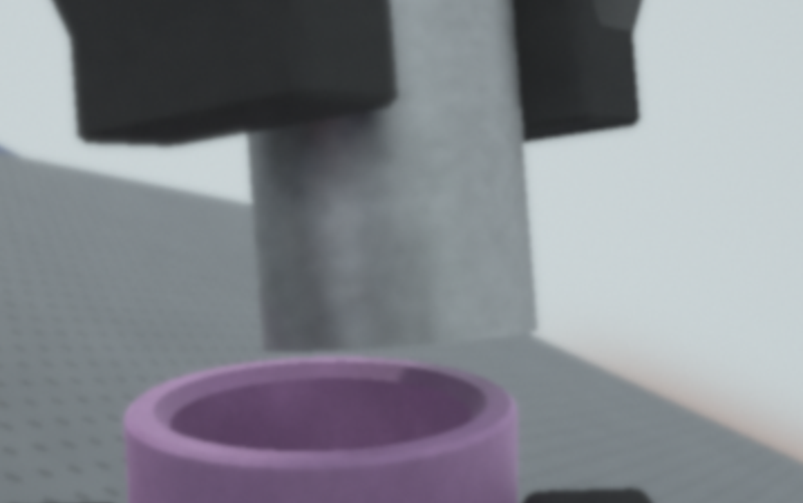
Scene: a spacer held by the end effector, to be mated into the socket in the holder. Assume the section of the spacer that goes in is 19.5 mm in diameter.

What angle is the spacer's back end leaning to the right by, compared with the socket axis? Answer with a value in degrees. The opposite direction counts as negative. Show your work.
Tip at (399, 339)
10 mm back along its center line: (388, 199)
If it were straight, that would be at (396, 199)
The difference has a component of 7.6 px to the left
At about 14.25 px/mm, that's 7.6 / 14.25 = 0.5 mm
Its back end leans asin(0.5 / 10) = 3° that way, so its tip points to the right
=> -3
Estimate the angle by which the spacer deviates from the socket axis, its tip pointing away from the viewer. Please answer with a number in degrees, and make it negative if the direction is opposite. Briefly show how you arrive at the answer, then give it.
If it were straight, the spacer would be seen about 77° from end-on
It's seen about 87° from end-on
Its back end leans 87 - 77 = 10° away from the viewer, so its tip points toward the viewer
=> -10
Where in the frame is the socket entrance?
(320, 401)
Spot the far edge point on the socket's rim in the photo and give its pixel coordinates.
(323, 364)
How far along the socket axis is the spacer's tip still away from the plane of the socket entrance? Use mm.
4.0 mm
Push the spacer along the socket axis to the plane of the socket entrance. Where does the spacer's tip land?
(400, 394)
